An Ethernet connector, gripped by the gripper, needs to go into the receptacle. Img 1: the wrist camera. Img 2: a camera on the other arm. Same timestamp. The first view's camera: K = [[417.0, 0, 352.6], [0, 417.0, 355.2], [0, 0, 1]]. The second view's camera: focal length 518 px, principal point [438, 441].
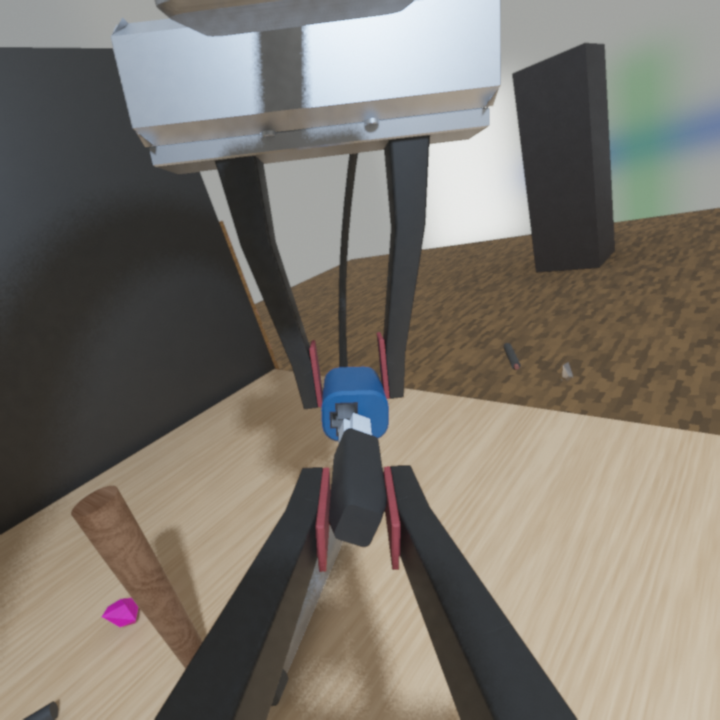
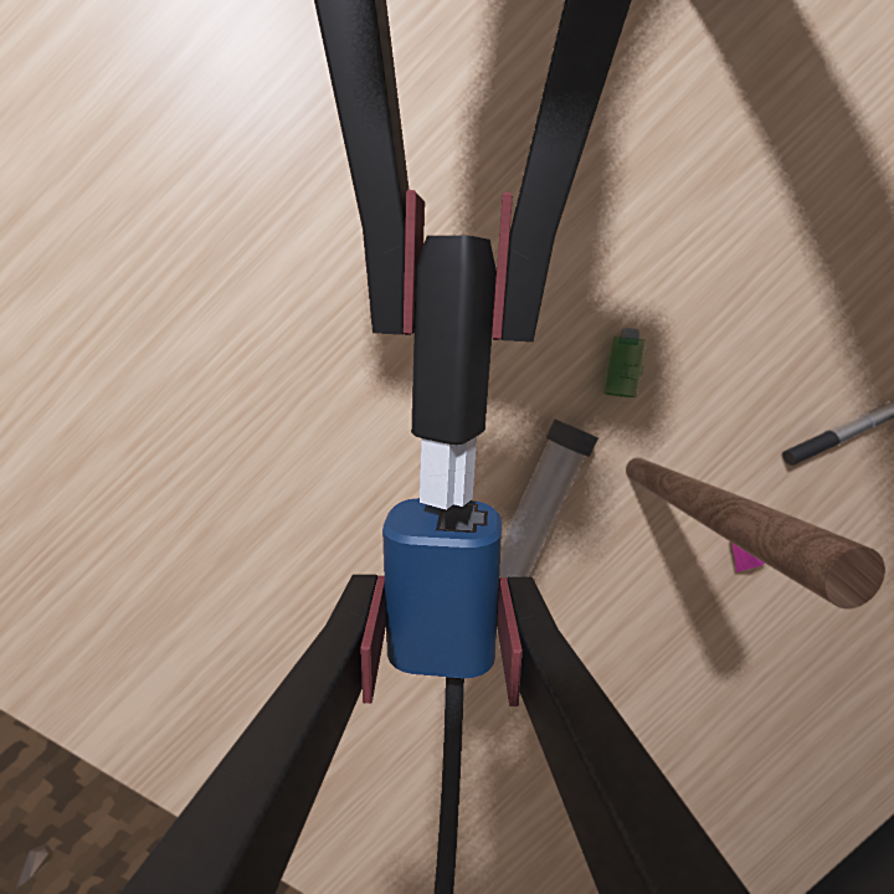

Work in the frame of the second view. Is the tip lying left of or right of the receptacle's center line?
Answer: Left
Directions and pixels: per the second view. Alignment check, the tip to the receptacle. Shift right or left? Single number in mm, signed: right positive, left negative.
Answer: 2.9
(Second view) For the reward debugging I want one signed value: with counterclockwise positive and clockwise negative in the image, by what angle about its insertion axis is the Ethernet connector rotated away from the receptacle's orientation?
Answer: -23°
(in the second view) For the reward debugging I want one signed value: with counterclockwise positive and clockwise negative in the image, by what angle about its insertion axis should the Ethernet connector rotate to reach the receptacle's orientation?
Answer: 23°
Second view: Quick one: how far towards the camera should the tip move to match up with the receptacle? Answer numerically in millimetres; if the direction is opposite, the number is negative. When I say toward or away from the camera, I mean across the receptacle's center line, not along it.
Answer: 2.9
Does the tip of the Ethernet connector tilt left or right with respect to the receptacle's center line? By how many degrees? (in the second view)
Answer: 2° left
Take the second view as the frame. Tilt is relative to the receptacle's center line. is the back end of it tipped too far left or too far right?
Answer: right
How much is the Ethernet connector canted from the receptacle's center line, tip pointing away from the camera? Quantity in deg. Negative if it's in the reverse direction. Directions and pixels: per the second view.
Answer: -1
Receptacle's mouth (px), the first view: [346, 419]
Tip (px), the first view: [355, 429]
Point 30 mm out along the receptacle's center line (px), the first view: [349, 457]
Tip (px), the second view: [445, 497]
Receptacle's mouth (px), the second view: [458, 516]
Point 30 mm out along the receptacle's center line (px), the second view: [460, 382]
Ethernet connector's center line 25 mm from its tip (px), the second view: [451, 387]
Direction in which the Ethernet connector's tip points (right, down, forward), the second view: [-0.04, 0.95, 0.31]
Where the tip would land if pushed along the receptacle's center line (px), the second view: [445, 510]
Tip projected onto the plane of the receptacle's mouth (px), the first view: [355, 425]
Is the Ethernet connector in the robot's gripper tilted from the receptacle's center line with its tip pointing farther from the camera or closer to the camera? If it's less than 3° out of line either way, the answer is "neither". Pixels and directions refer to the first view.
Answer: neither
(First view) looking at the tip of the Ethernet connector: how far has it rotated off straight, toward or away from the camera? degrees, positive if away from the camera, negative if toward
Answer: -2°
